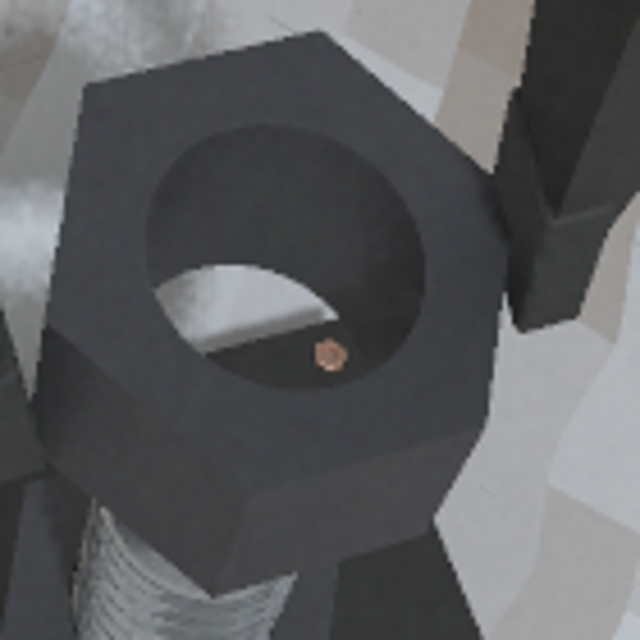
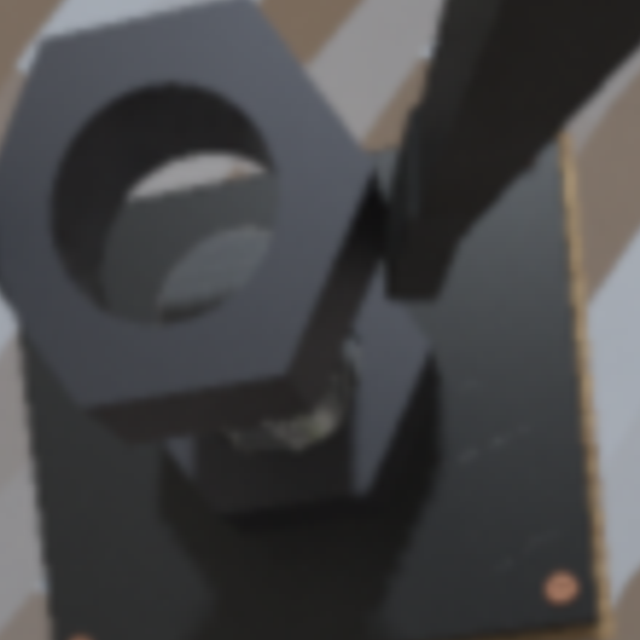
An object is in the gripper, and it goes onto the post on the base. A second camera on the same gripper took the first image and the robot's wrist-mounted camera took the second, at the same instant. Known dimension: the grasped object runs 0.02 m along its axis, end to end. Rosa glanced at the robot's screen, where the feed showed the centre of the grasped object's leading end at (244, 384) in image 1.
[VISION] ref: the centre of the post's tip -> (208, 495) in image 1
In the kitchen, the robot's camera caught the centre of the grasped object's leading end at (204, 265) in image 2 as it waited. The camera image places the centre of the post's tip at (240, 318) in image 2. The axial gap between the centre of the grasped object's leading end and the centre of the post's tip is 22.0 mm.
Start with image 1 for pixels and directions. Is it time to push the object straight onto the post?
Yes. It's lined up and straight, so push it straight on.
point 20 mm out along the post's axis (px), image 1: (241, 395)
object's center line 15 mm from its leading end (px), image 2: (174, 222)
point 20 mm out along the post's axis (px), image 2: (207, 271)
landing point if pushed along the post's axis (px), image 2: (241, 318)
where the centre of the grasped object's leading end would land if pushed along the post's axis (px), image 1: (207, 496)
